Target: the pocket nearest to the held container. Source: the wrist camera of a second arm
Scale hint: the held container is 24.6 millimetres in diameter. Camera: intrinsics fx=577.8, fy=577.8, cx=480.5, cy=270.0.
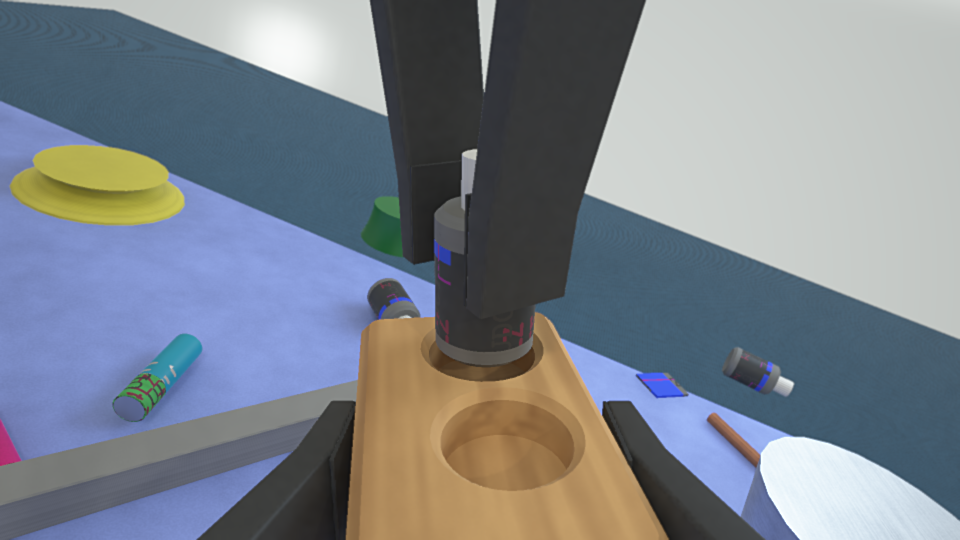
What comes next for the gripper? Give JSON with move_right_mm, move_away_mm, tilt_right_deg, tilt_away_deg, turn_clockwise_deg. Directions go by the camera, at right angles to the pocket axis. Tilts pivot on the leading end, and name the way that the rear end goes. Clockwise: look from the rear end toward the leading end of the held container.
{"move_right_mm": -0.4, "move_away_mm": -0.4, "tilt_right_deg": 0, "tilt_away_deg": 0, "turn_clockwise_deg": 0}
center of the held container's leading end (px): (483, 344)
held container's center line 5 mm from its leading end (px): (484, 327)
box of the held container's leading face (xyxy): [443, 325, 524, 367]
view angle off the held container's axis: 59 degrees
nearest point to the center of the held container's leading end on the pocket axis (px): (482, 345)
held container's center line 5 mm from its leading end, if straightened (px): (484, 327)
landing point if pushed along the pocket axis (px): (483, 345)
